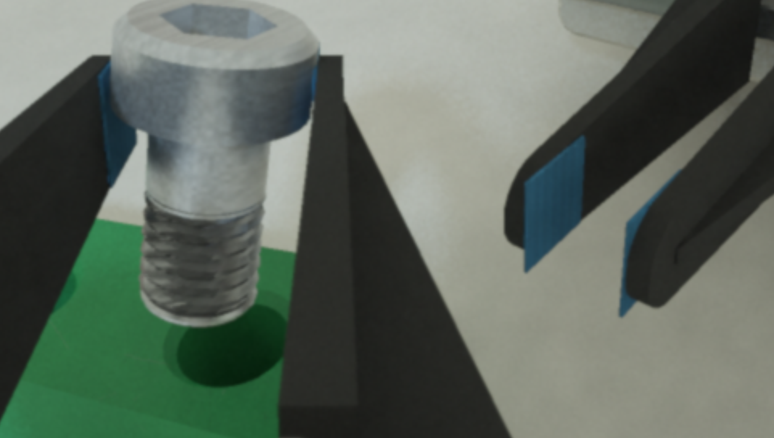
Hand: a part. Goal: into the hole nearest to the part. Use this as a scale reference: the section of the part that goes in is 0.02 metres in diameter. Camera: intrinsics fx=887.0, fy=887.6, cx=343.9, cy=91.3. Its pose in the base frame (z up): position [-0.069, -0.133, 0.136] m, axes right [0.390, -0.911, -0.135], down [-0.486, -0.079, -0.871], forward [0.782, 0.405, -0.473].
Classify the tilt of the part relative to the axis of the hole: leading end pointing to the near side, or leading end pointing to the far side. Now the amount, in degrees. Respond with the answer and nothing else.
3° to the near side
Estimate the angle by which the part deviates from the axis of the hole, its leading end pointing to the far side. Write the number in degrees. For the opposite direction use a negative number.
-3
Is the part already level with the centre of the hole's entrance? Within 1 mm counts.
no
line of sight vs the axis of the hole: 48°
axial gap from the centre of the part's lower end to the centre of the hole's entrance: 12.5 mm
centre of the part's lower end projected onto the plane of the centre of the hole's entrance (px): (213, 347)
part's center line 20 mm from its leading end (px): (206, 189)
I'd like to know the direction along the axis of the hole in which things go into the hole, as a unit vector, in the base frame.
[0.00, 0.00, -1.00]
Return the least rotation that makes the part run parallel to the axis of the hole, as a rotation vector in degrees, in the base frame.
[-11, -13, 0]
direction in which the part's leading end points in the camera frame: [-0.12, 0.93, 0.36]
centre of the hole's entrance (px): (231, 334)
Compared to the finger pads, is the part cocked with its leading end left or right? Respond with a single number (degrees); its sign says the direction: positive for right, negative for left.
-7
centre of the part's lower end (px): (198, 294)
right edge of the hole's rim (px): (286, 317)
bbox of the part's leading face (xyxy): [143, 264, 251, 326]
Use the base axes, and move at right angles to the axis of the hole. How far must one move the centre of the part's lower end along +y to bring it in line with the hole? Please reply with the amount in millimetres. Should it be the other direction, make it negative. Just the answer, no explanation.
-1.6
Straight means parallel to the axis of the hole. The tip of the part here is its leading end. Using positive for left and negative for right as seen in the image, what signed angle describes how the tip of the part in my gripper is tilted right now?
16°
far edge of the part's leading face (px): (190, 264)
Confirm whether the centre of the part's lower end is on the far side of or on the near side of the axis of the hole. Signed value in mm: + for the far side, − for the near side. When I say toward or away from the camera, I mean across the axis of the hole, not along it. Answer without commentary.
-1.8
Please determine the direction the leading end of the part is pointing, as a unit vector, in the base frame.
[-0.22, 0.18, -0.96]
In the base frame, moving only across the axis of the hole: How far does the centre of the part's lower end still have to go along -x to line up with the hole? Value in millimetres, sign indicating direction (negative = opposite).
-3.7
